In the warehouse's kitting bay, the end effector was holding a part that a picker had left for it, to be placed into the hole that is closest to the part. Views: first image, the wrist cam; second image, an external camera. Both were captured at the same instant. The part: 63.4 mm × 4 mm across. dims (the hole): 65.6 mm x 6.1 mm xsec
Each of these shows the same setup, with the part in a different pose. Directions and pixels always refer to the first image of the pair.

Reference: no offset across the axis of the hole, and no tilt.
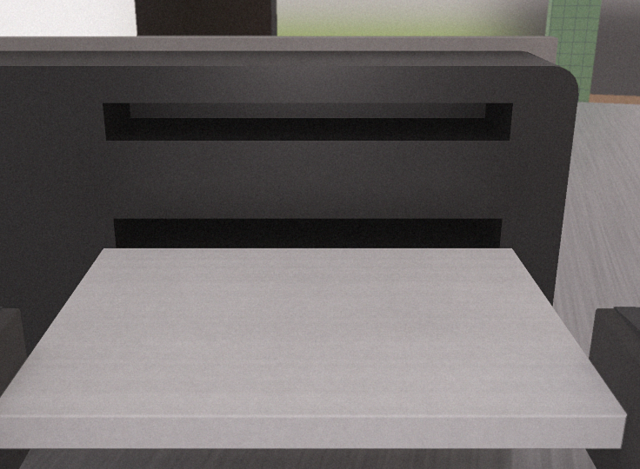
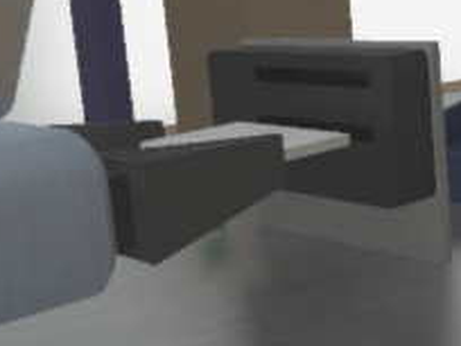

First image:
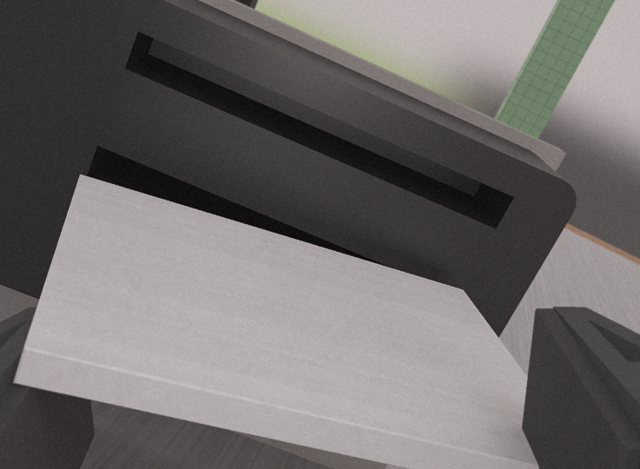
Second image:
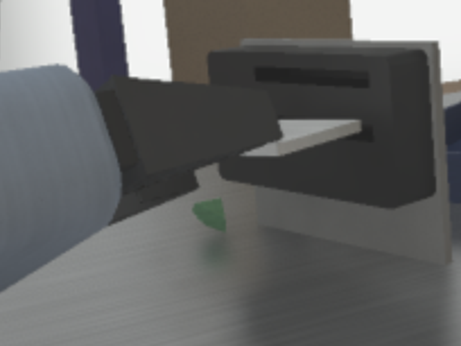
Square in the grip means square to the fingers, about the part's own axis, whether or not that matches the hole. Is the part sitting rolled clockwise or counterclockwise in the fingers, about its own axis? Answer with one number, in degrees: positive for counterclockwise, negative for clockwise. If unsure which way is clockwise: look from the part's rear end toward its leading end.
-22
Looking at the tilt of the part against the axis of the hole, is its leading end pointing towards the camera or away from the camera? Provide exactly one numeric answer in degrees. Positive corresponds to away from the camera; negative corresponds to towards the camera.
-3
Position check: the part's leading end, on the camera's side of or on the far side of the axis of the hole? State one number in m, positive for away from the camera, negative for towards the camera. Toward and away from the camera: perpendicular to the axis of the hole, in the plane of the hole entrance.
-0.0024
